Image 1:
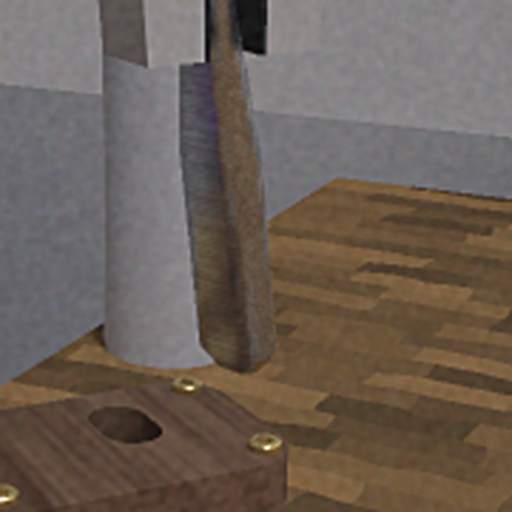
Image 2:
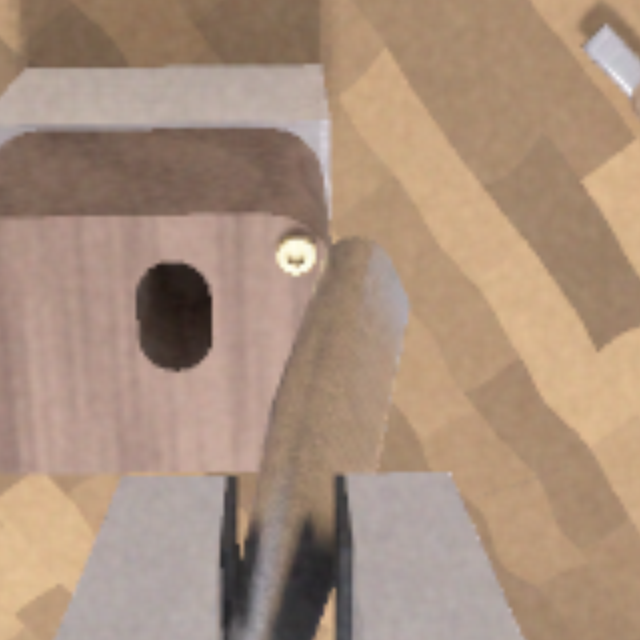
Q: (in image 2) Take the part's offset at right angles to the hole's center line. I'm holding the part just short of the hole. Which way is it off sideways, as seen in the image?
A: Right.
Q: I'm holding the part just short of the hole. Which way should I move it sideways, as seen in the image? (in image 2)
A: Left.
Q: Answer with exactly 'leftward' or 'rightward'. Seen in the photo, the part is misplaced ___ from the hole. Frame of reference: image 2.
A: rightward
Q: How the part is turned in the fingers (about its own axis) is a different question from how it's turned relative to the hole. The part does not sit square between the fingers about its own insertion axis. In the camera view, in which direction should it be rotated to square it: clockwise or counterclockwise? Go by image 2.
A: Clockwise
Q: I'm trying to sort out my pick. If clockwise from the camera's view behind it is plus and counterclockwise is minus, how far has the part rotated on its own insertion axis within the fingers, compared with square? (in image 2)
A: -25°
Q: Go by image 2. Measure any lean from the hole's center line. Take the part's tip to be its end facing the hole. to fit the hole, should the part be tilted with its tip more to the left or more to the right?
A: left
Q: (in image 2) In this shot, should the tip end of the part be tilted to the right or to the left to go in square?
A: It should be tilted to the left.
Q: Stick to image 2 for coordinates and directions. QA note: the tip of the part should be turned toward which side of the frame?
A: Left
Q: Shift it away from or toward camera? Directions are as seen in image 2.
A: Away
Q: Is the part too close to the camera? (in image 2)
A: Yes.
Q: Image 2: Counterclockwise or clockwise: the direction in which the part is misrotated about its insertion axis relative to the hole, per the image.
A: counterclockwise
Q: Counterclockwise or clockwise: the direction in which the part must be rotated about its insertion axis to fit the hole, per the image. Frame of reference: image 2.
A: clockwise
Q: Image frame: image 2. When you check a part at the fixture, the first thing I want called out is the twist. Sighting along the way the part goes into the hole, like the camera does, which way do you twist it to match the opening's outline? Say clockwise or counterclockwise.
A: clockwise
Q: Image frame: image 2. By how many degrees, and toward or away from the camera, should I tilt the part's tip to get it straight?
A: 7 degrees, away from the camera.
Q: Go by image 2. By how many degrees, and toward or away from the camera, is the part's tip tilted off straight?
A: 7 degrees, toward the camera.
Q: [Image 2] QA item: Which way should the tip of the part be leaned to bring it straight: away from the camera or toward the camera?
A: The tip should be leaned 7° away from the camera.
